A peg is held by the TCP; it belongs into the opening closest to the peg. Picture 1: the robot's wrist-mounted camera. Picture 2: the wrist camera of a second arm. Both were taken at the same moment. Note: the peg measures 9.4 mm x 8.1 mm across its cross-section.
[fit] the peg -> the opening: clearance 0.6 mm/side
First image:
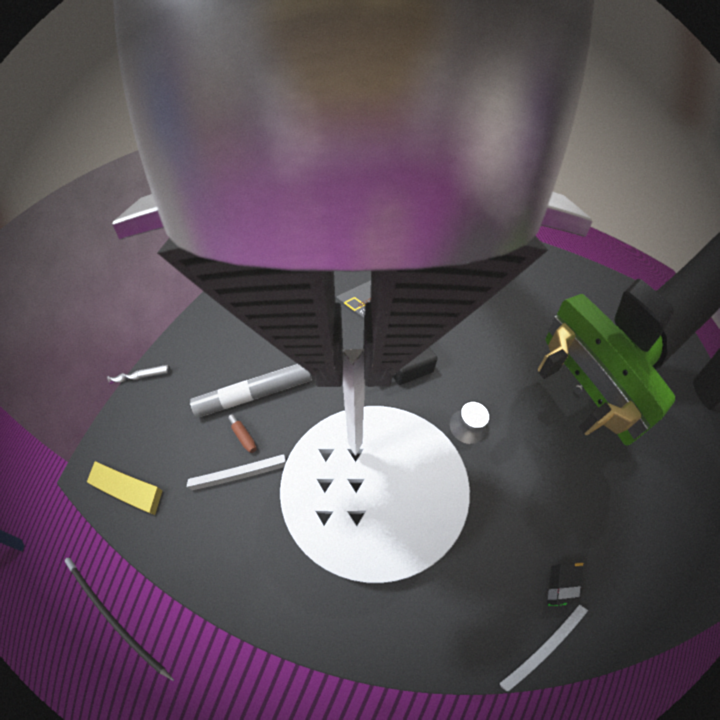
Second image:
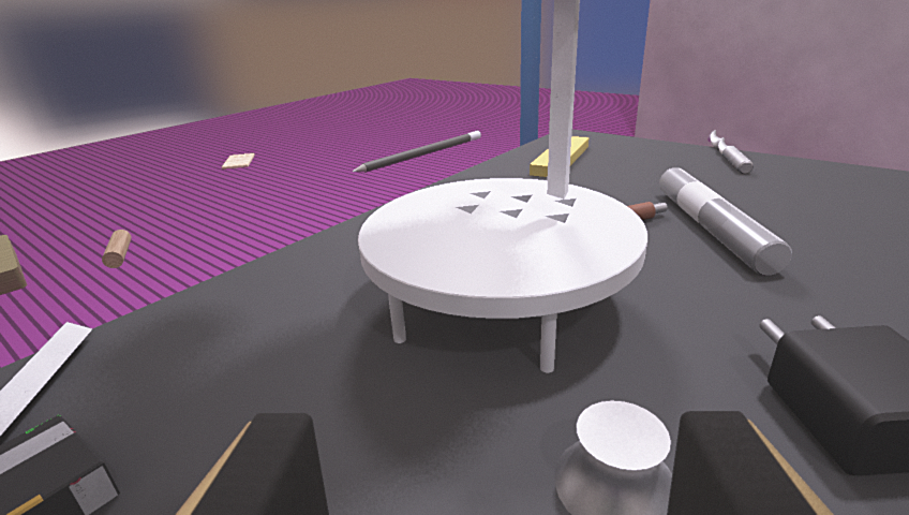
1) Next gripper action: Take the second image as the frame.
It's lined up and straight, so guide it straight in.
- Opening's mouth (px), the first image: x=355, y=453
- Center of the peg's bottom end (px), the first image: x=355, y=447
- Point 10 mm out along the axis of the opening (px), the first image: x=355, y=446
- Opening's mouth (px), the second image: x=559, y=217
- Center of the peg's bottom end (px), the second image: x=559, y=195
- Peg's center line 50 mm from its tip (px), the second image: x=566, y=67
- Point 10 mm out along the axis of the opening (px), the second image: x=560, y=194
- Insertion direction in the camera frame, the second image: [0.04, 0.89, 0.46]
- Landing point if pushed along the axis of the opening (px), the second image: x=558, y=217
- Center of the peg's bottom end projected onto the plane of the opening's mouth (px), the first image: x=355, y=453
